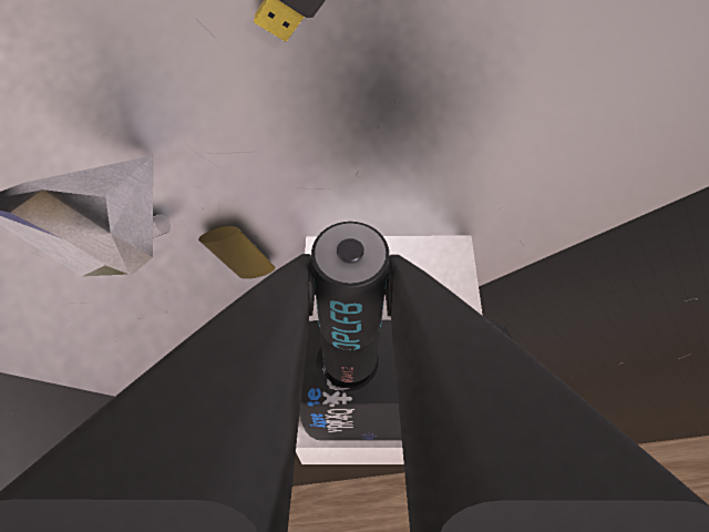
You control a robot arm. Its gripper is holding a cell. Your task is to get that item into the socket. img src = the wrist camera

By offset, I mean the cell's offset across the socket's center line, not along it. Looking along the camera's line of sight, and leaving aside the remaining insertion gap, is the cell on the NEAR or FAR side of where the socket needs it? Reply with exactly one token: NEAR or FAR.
NEAR
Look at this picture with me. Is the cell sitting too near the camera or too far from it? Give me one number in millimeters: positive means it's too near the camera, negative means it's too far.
+2.6 mm
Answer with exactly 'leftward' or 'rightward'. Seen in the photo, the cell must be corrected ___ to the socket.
leftward
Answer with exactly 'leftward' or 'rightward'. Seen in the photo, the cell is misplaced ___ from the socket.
rightward
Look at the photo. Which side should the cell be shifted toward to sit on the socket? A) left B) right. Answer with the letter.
A
